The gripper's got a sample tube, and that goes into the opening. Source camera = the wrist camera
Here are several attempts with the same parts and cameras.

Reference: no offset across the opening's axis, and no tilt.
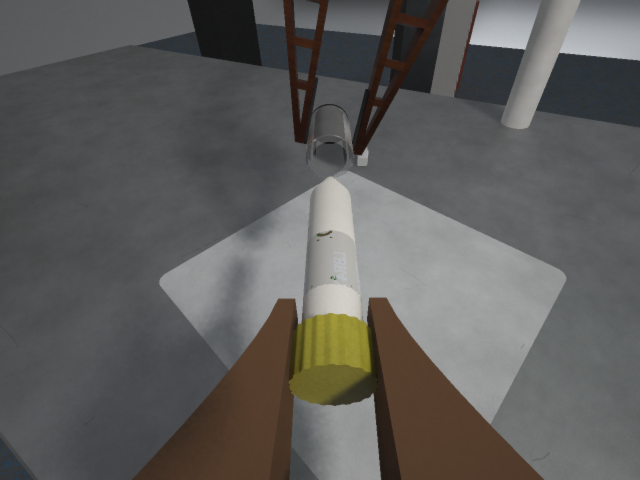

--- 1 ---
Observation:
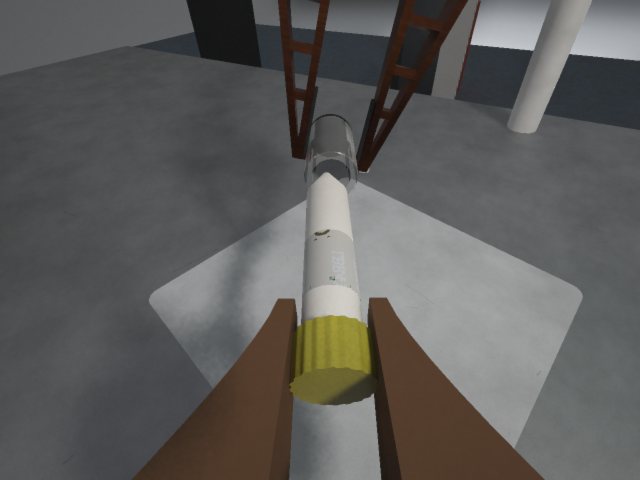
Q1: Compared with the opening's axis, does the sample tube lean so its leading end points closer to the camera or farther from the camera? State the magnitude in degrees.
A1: 2° closer

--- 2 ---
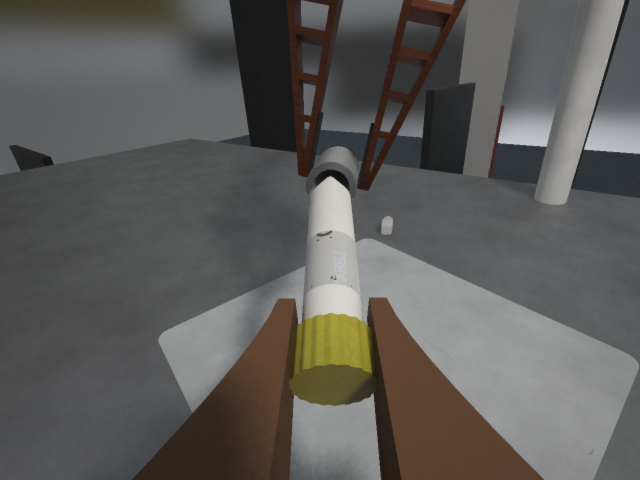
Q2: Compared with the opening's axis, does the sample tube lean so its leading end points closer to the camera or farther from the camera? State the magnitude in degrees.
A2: 13° closer

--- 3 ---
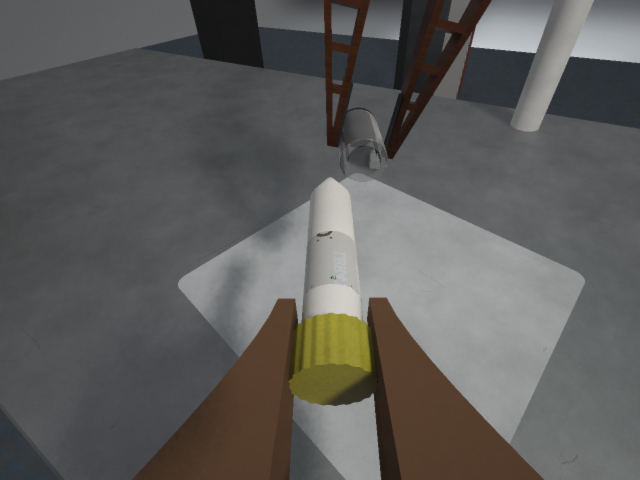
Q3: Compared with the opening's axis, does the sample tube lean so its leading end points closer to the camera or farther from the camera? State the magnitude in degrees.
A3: 0°

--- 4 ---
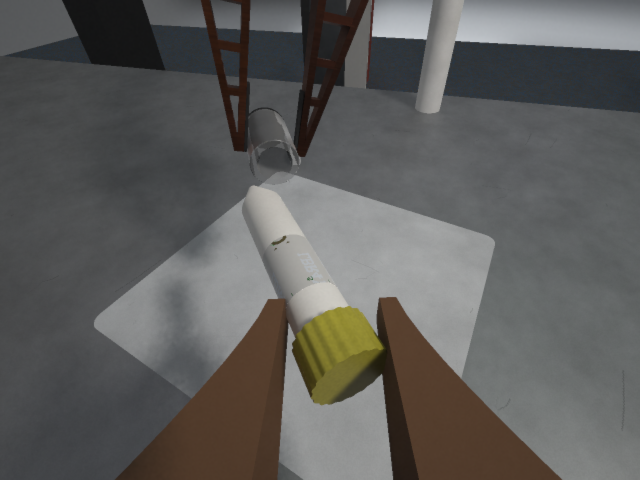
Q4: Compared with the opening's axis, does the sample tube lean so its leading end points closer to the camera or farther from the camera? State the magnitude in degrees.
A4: 0°

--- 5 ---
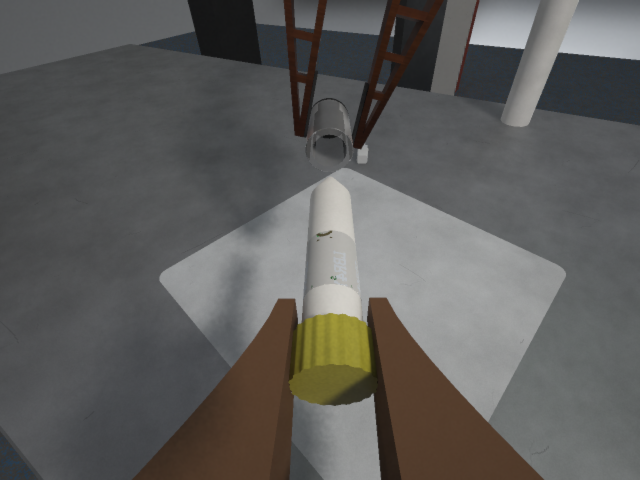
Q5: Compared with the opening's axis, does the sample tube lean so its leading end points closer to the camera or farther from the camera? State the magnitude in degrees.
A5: 0°
